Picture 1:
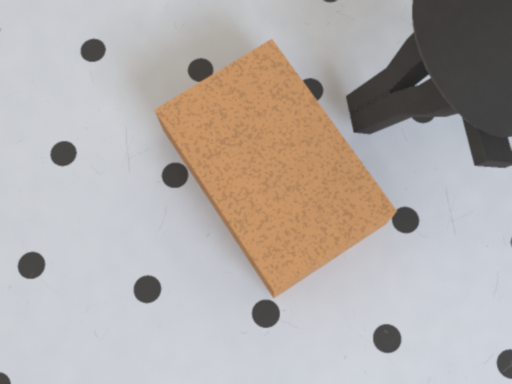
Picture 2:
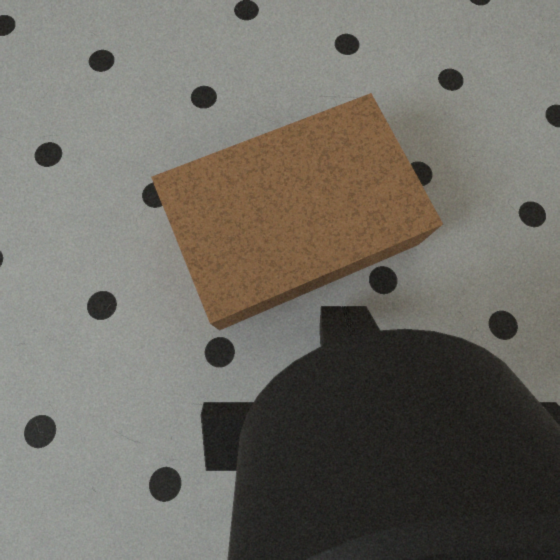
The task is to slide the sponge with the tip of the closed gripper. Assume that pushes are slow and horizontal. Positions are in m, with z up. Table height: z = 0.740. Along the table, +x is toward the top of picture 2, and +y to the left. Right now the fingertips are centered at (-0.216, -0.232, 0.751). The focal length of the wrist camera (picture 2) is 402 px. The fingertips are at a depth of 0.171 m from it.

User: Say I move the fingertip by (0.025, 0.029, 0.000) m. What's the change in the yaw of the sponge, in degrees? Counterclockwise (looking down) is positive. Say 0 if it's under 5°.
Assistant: -22

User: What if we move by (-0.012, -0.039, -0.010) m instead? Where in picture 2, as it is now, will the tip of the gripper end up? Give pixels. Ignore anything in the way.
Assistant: (428, 348)
